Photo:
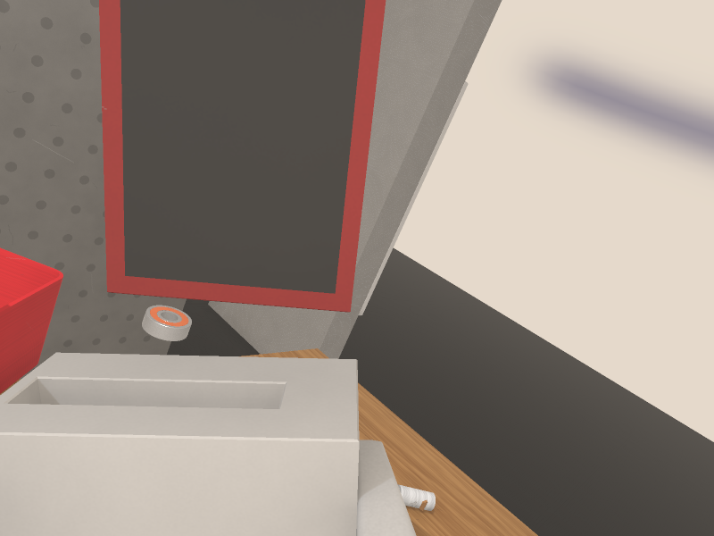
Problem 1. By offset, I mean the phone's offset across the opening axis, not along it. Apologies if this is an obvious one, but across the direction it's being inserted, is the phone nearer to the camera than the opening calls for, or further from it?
further
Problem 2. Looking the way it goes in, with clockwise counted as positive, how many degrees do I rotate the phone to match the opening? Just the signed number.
+3
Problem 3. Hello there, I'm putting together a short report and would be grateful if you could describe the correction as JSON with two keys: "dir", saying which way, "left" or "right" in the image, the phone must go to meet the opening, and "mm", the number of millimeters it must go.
{"dir": "left", "mm": 21.8}
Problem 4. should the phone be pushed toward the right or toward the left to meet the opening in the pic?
toward the left
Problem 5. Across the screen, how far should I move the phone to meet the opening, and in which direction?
21.8 mm to the left
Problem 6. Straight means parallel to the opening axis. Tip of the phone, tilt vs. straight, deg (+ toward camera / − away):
-3°
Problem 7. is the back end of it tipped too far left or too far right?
right
